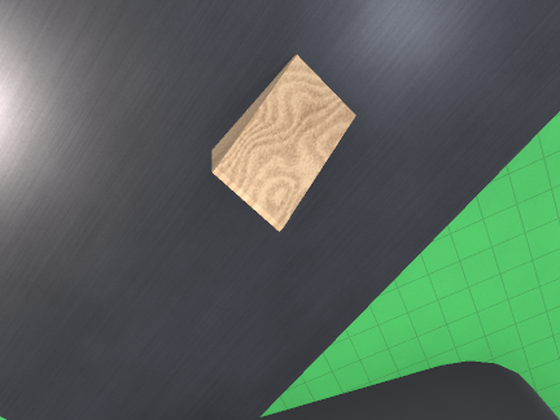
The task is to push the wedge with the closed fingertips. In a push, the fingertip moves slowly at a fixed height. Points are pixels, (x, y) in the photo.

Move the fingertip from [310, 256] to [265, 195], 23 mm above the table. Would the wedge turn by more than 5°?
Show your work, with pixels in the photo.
In the photo, it goes mostly up.
The center of mass is at [273, 151]. Projected to the push's height, it's at [276, 159].
The push's line passes left of the center of mass.
Pushing up, left of the center of mass, turns it clockwise.
Answer: Yes
